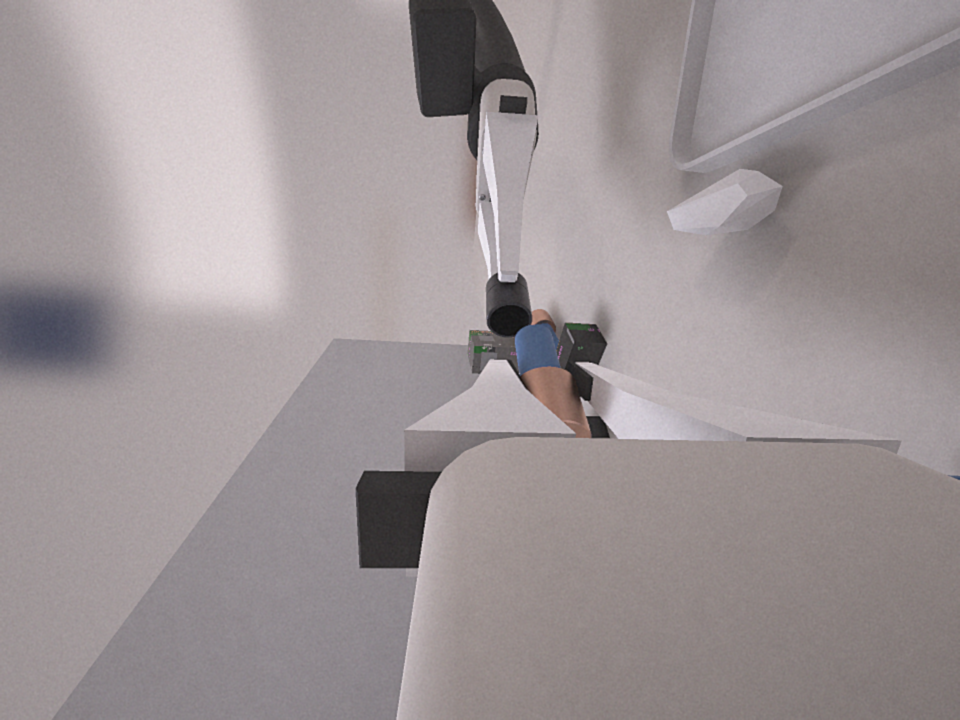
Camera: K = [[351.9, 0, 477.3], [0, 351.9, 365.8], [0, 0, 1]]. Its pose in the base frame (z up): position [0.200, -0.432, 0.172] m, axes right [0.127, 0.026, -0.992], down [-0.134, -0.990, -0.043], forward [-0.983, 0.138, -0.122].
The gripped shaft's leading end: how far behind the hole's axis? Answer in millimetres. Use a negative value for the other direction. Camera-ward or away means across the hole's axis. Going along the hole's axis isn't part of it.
-3
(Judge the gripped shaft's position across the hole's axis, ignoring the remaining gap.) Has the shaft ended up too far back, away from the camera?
No
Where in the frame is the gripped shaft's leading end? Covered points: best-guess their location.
(532, 336)
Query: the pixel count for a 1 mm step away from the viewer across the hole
1.5
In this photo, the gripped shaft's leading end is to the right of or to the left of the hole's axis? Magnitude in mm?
Right, 11 mm
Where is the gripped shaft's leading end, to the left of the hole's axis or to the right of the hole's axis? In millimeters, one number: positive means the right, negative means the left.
11
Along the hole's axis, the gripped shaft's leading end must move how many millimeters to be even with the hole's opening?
18 mm
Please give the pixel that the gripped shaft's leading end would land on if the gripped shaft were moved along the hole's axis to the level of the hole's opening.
(529, 313)
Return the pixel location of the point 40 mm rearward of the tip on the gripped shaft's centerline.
(545, 400)
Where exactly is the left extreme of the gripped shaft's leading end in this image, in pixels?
(518, 338)
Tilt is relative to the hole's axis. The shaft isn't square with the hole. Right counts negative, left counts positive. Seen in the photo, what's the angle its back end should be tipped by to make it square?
2°
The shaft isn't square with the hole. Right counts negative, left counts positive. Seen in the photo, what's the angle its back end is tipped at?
-2°
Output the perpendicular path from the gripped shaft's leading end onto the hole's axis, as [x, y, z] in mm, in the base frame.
[-5.5, -3.2, 9.2]
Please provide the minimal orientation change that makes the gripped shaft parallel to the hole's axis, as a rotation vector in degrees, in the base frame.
[-1, -1, -3]
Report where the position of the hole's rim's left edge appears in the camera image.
(489, 323)
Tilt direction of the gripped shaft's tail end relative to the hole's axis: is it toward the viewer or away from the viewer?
Toward
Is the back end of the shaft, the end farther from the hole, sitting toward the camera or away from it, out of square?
Toward the camera
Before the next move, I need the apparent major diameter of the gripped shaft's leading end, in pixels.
29 px
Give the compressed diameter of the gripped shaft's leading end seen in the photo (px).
22 px
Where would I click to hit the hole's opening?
(509, 321)
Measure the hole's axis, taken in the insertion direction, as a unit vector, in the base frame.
[-0.57, 0.82, -0.06]
